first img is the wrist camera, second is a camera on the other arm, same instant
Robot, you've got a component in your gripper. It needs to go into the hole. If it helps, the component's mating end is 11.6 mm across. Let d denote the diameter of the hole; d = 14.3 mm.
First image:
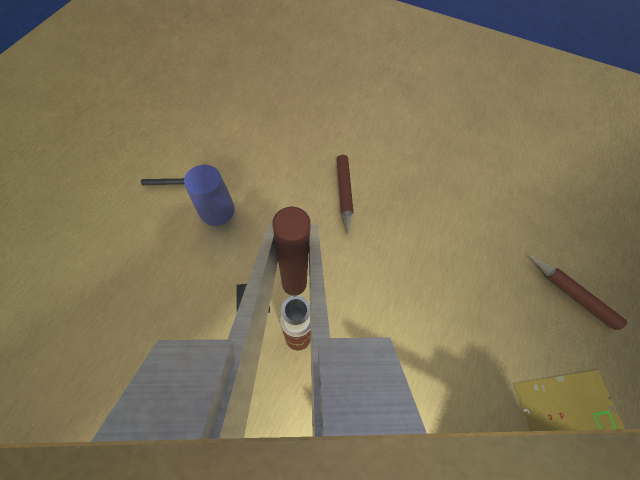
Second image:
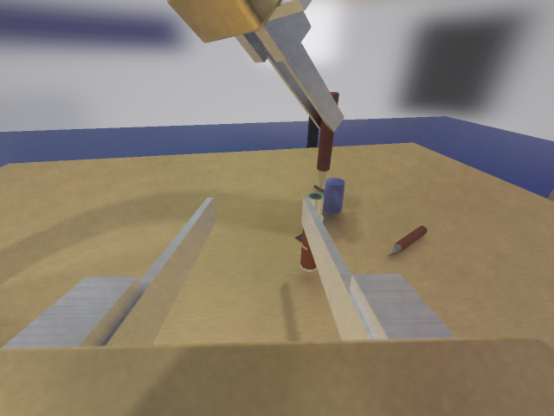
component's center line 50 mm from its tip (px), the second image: (325, 146)
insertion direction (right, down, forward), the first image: [-0.04, 0.42, 0.90]
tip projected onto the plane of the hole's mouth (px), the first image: (295, 298)
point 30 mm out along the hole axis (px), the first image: (294, 297)
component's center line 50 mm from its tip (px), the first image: (293, 269)
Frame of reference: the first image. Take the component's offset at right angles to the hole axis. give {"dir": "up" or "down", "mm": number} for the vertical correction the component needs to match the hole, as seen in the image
{"dir": "down", "mm": 7.7}
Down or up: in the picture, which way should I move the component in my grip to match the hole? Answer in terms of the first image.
down
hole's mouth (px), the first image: (295, 309)
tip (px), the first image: (294, 295)
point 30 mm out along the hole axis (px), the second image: (318, 172)
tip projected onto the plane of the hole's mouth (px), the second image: (320, 194)
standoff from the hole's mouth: 6.6 mm
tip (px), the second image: (320, 189)
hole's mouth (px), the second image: (315, 196)
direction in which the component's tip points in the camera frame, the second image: [0.00, 0.84, 0.54]
